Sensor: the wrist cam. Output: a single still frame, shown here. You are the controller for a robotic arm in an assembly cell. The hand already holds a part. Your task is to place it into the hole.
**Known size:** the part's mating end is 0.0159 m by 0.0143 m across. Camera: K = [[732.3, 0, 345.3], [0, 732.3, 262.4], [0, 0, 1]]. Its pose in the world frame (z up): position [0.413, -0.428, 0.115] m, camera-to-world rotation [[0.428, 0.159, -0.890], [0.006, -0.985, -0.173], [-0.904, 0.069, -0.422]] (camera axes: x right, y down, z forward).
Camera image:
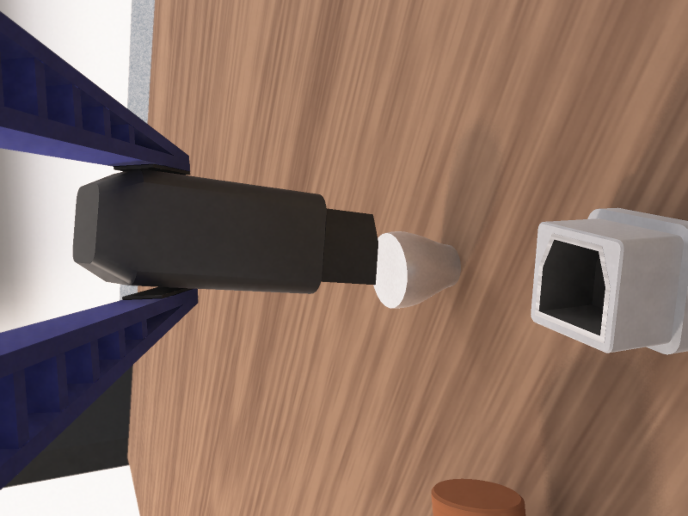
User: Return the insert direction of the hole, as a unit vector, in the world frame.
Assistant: [0.00, 0.00, -1.00]

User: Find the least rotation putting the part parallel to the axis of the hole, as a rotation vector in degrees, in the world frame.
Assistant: [9, -9, 0]

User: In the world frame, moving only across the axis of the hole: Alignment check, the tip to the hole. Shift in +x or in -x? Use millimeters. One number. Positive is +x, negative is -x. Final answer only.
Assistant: 33.3

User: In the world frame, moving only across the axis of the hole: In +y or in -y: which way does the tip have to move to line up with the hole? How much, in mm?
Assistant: -y, 3.7 mm

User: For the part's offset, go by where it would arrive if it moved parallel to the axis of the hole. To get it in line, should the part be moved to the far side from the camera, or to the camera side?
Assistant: To the camera side, 31.8 mm.

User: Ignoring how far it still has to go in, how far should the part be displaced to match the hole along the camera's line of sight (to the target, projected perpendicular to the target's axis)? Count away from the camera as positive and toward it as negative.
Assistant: -31.8 mm

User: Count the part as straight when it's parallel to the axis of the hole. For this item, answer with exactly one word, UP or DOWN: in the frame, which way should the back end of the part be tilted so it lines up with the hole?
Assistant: DOWN

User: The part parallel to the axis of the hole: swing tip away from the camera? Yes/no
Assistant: No

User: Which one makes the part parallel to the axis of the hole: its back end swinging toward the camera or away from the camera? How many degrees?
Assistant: Away, 11°

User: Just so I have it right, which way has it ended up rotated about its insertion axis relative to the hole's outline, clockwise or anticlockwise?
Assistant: Anticlockwise

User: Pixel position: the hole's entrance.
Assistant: (571, 284)

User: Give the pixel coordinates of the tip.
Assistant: (355, 249)

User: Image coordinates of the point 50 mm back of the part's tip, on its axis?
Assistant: (119, 227)

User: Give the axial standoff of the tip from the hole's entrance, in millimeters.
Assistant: 28.7 mm

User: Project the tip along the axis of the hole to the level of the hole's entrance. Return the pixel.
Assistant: (469, 241)

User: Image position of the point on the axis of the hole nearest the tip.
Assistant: (441, 298)
